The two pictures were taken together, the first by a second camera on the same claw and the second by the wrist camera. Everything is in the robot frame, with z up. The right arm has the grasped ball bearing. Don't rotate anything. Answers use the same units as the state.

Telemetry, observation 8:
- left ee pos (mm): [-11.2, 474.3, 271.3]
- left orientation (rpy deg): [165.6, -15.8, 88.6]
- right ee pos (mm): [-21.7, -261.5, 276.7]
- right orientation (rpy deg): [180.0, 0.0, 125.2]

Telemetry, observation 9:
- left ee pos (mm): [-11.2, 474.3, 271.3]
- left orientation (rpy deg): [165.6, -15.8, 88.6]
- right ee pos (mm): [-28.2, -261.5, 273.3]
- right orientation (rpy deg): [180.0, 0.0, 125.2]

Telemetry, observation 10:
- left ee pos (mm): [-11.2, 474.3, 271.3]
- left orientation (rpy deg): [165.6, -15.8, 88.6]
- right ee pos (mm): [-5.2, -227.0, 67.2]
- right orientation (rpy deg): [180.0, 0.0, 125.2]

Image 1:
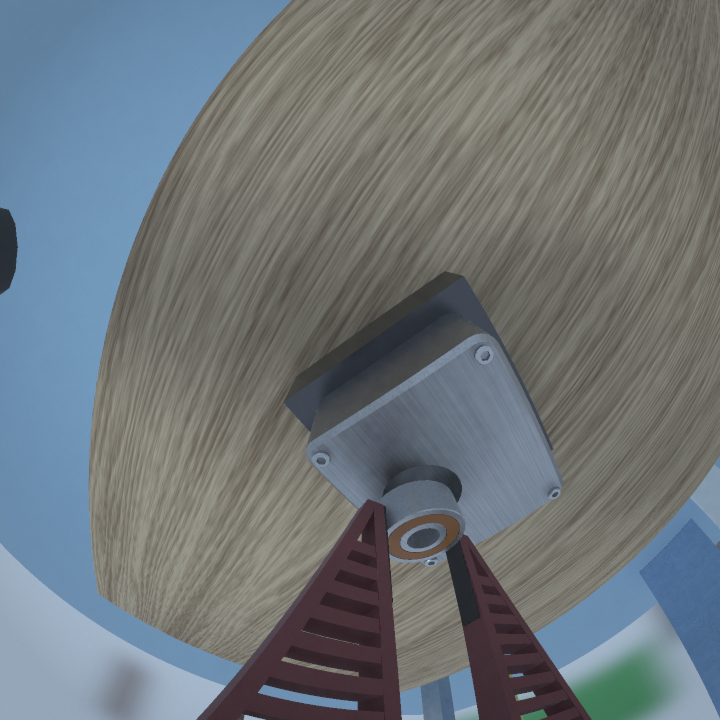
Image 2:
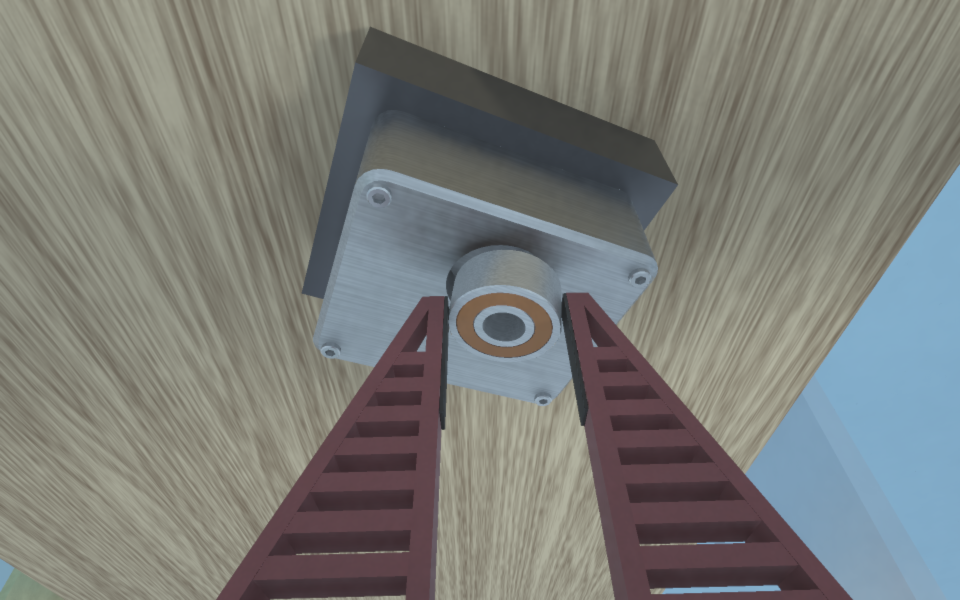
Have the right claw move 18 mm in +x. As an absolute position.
[12.8, -227.0, 67.2]
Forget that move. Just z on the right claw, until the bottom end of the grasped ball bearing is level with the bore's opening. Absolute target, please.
[-5.2, -227.0, 62.4]
